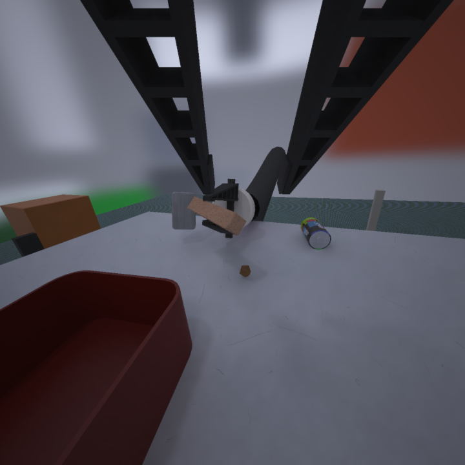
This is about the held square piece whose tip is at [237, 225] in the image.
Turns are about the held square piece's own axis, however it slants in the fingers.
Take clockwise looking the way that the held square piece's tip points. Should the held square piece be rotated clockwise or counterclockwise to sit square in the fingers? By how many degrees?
Clockwise, 29.6 degrees
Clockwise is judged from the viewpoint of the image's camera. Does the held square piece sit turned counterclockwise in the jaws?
No
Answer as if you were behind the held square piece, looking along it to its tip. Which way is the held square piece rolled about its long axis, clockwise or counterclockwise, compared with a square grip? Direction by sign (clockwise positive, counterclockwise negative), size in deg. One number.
-29.6
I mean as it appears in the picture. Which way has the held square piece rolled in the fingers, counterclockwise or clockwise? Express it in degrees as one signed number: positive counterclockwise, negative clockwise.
-29.6
